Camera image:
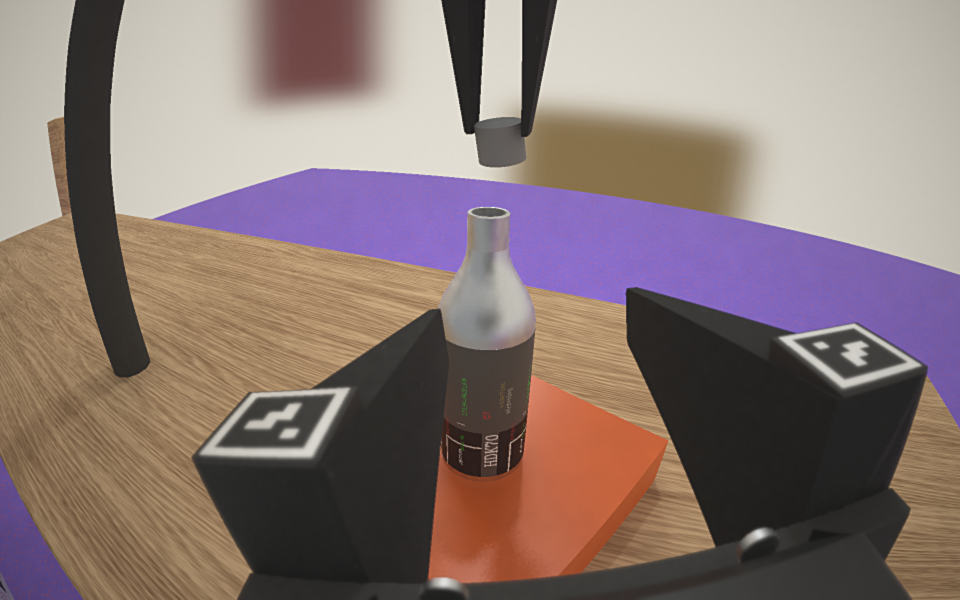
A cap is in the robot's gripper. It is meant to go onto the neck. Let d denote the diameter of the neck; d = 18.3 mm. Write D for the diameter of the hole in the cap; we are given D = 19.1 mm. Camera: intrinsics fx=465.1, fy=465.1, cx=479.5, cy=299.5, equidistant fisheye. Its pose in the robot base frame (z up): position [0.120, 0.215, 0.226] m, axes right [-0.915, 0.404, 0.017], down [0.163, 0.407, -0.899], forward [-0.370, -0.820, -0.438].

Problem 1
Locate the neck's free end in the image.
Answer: (488, 212)
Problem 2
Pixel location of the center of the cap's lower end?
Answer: (502, 160)
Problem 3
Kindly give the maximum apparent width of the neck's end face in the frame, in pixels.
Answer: 43 px
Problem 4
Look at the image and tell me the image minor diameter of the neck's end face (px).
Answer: 11 px
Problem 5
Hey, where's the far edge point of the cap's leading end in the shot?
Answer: (502, 153)
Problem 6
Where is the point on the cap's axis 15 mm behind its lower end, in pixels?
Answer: (499, 129)
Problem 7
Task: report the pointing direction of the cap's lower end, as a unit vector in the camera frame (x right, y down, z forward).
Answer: [0.13, 0.82, 0.56]
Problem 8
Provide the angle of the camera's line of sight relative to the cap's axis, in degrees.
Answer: 73 deg
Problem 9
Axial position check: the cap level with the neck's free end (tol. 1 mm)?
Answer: No
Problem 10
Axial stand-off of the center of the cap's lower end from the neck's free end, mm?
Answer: 18.3 mm
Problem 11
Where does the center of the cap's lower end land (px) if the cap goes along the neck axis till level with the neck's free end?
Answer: (501, 197)
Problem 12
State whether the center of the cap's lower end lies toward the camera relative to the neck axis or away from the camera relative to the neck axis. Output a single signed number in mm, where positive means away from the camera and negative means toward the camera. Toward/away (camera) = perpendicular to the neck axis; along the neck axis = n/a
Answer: 28.5
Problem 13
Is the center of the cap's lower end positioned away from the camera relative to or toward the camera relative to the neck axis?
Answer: Away
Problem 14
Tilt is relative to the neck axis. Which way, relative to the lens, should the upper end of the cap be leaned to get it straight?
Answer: Away from the lens
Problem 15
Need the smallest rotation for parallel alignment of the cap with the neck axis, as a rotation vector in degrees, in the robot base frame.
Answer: [4, -11, 0]
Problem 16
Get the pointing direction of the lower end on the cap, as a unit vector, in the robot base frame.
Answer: [-0.19, -0.07, -0.98]
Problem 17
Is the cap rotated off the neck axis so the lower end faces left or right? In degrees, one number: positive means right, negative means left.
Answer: 8
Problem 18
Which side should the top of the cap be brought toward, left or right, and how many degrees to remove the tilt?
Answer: Right, 8°
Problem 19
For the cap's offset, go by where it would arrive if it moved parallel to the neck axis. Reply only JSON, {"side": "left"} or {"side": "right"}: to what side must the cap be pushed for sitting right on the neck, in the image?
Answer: {"side": "left"}
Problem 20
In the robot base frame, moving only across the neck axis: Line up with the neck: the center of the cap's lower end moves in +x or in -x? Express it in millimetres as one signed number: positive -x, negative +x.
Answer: -17.5
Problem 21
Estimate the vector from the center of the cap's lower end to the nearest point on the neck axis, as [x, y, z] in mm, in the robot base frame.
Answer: [17.5, 23.2, 0.0]
